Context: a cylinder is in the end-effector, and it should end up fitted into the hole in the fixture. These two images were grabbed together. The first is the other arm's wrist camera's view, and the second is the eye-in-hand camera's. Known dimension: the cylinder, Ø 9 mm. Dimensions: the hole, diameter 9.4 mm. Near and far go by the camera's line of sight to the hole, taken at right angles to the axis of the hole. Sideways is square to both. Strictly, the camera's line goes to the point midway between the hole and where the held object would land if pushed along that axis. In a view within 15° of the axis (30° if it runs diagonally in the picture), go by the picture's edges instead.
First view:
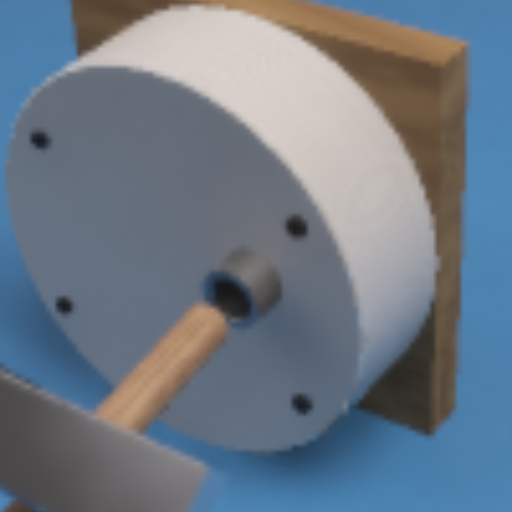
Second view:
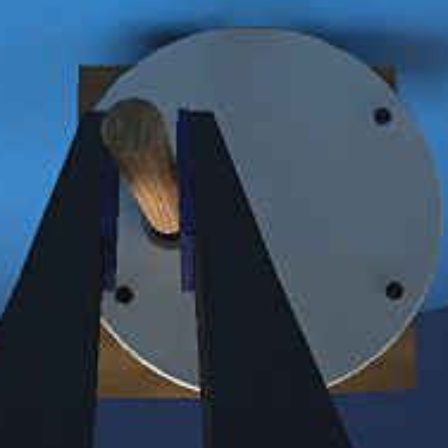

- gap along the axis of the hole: 7 mm
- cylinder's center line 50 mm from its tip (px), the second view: [143, 151]
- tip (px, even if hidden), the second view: [169, 213]
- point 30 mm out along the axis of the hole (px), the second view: [175, 192]
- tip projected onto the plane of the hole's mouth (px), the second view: [168, 219]
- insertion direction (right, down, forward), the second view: [0.00, 0.28, 0.96]
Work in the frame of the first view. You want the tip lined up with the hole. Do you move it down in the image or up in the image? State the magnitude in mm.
up, 1 mm
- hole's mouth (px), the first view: [229, 300]
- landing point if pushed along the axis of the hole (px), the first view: [232, 302]
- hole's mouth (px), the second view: [171, 220]
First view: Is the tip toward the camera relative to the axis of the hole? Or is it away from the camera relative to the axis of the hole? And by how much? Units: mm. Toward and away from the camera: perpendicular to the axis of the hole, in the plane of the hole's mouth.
0 mm
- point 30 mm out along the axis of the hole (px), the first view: [133, 384]
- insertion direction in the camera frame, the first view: [0.61, -0.51, 0.60]
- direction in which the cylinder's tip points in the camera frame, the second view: [0.11, 0.28, 0.95]
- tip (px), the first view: [210, 322]
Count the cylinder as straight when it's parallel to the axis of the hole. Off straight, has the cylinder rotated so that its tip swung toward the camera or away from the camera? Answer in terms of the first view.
Away from the camera
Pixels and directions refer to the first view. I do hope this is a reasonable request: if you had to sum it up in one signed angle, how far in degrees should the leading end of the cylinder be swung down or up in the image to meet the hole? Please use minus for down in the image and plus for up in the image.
-5°
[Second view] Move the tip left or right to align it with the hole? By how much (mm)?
right, 1 mm
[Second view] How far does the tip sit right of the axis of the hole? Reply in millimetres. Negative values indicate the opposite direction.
-1
